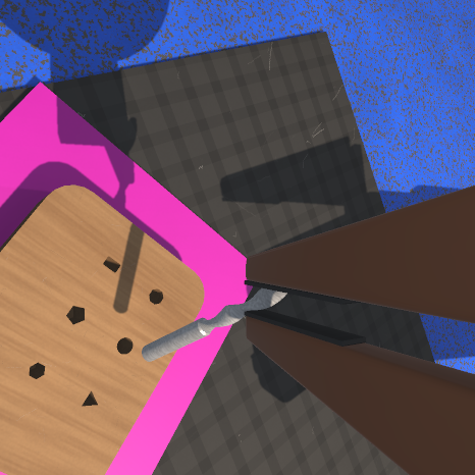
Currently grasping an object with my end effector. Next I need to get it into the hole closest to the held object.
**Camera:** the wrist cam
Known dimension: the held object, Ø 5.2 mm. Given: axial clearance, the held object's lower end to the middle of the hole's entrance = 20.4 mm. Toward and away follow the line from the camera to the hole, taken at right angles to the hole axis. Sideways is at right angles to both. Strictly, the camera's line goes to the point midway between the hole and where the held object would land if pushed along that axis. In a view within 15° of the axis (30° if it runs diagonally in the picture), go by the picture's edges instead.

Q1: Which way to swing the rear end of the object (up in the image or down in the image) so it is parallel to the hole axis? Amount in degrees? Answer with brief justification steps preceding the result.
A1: Leading end at (147, 353)
50 mm back along its center line: (268, 296)
If it were straight, that would be at (235, 383)
The difference has a component of 96.6 px up in the image
At about 4.29 px/mm, that's 96.6 / 4.29 = 22.5 mm
Its rear end leans asin(22.5 / 50) = 27° that way, so its leading end points down in the image
So: Down, 27°
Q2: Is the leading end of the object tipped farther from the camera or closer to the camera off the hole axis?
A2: Closer
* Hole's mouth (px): (125, 345)
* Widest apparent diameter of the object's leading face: 13 px
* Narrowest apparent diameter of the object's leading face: 10 px
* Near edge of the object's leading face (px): (142, 351)
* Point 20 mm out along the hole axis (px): (147, 353)
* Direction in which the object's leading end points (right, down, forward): [-0.72, 0.44, 0.54]
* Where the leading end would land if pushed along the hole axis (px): (124, 346)
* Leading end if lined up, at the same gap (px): (147, 353)
